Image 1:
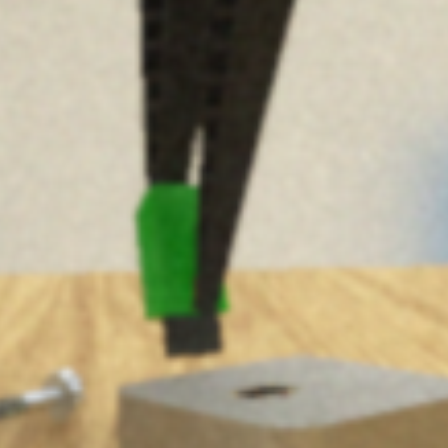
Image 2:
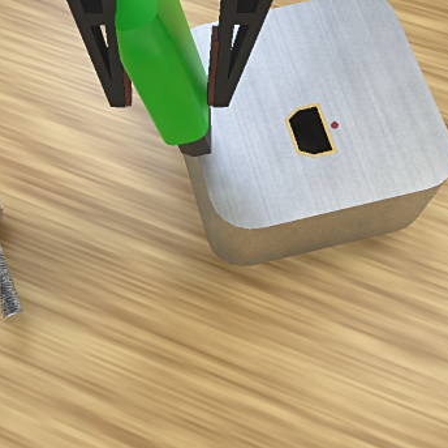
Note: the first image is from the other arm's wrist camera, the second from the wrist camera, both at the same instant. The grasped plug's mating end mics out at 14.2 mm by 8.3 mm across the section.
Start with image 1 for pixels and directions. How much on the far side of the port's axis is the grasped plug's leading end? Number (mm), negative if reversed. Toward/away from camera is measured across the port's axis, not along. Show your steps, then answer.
Image 1: leading end at (191, 355), port at (263, 391)
Image 2: leading end at (196, 134), port at (309, 131)
Let g be the gap along the axis, d the offset away from image 1's camera, and s the offset to the right in image 1
s ≈ -17.1 mm
In image 1 it looks 9.1 mm out along the axis: 0.98 g + 0.19 d = 9.1
In image 2 it looks -28.3 mm across the axis (right is positive): -0.99 d + 0.15 s = -28.3
Solving: g = 4.2 mm, d = 26.0 mm
Answer: 26.0

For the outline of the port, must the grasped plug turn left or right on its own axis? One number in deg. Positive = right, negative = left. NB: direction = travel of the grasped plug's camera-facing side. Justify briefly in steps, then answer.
Across its leading end, its midline runs from (166, 357) to (217, 354)
Matched to the port, that would run from (169, 356) to (213, 355)
So it's rolled about 14° left
Answer: 14

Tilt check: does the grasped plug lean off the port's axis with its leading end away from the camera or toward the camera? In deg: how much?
toward, 16 deg

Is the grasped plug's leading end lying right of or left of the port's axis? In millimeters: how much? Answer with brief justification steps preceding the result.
Leading end at (191, 355), port at (263, 391)
Gap along the axis ≈ 4.3 mm
Pushed straight in, it lands at (192, 372)
Its miss has a component of 70.8 px left
Scale that way ≈ 4.14 px/mm
Offset = 70.8 / 4.14 = 17.1 mm
Answer: left, 17.1 mm

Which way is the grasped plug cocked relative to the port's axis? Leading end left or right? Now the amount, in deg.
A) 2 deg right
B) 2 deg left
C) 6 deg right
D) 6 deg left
C

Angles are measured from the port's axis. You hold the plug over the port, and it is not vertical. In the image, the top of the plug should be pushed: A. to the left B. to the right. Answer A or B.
B
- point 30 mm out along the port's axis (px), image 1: (262, 262)
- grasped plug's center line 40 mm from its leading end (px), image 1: (174, 198)
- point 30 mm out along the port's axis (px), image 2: (336, 43)
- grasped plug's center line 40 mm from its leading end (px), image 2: (140, 8)
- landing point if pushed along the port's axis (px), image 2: (196, 144)
